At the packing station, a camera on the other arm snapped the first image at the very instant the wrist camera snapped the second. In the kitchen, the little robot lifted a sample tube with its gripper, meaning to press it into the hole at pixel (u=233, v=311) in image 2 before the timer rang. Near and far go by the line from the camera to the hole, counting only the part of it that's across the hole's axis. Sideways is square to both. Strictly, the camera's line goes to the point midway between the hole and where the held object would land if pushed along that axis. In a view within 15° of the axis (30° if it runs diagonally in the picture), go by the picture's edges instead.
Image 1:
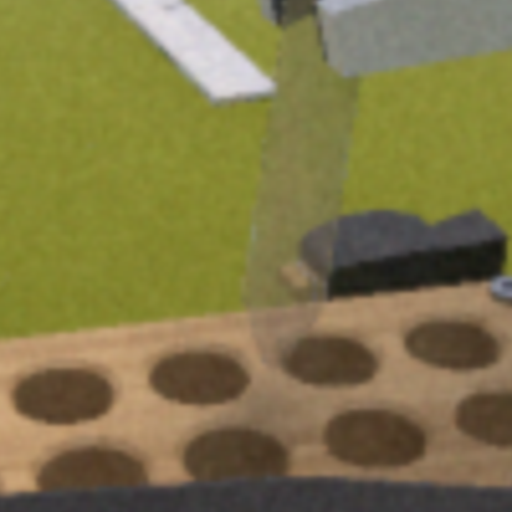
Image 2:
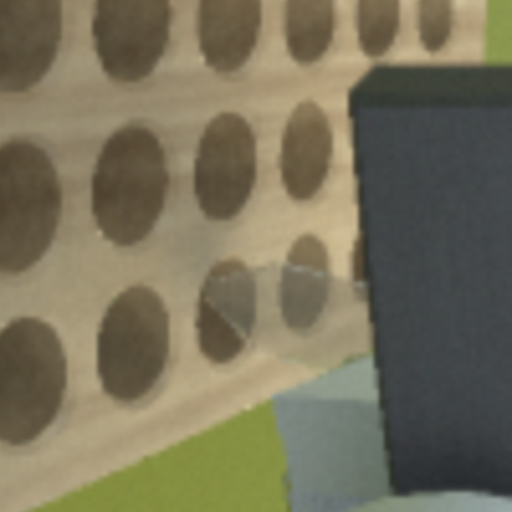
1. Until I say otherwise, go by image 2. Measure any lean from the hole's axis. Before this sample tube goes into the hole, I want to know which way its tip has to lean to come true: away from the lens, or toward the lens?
Toward the lens
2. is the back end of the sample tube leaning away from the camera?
no
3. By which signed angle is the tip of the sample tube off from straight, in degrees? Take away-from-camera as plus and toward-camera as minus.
+5°
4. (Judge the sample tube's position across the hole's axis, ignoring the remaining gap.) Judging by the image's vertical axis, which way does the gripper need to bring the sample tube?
Down
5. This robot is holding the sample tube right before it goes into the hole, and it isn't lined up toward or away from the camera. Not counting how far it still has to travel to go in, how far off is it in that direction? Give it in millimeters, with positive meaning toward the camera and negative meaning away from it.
+11 mm
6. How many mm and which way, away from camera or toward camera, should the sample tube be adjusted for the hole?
11 mm away from the camera.
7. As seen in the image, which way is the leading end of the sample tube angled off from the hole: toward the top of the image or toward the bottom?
top
